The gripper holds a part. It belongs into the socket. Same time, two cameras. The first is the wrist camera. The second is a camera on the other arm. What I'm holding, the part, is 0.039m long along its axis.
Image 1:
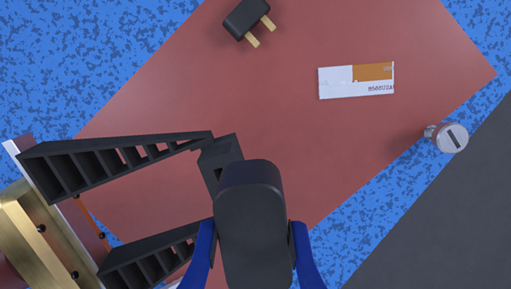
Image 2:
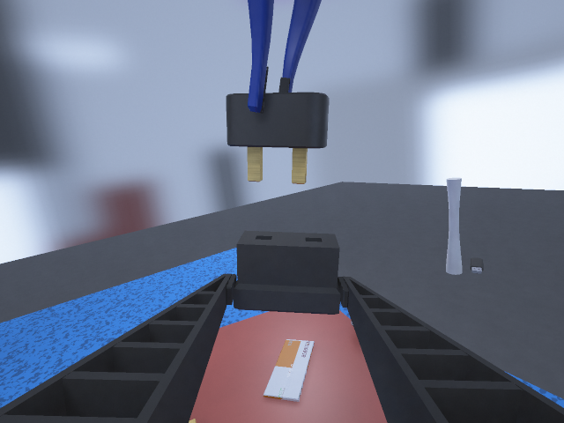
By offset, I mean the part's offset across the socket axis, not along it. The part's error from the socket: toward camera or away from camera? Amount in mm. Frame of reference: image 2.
Away from camera, 18.8 mm.

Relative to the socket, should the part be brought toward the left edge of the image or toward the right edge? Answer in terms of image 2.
It should be brought toward the right edge.

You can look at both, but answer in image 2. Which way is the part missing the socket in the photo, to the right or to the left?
It's missing it to the left.
